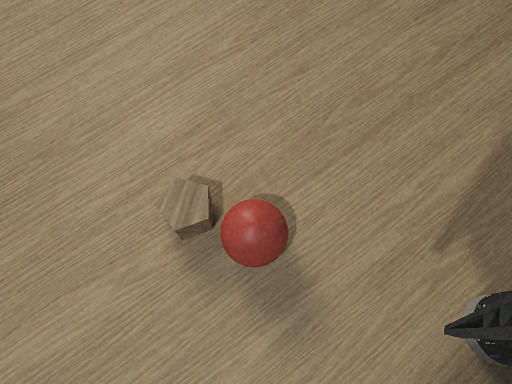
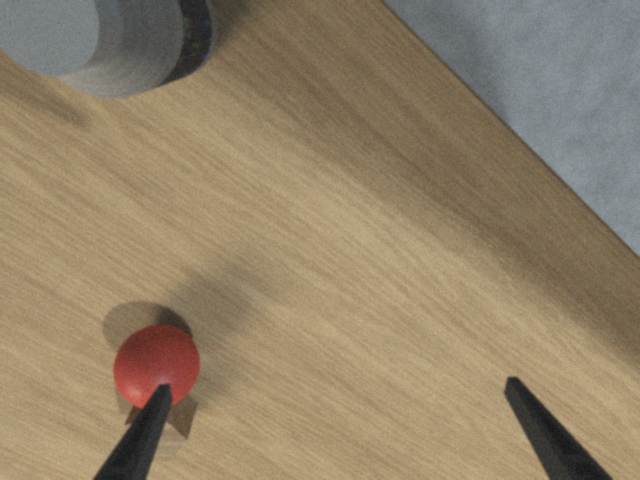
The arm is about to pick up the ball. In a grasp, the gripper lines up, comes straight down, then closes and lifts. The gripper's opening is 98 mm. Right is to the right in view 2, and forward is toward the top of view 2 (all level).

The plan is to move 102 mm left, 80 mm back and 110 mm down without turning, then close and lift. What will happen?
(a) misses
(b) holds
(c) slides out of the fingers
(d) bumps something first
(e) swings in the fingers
b

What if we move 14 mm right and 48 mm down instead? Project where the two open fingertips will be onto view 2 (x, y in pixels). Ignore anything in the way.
[241, 302] and [490, 298]

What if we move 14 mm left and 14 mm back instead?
[131, 428] and [453, 421]
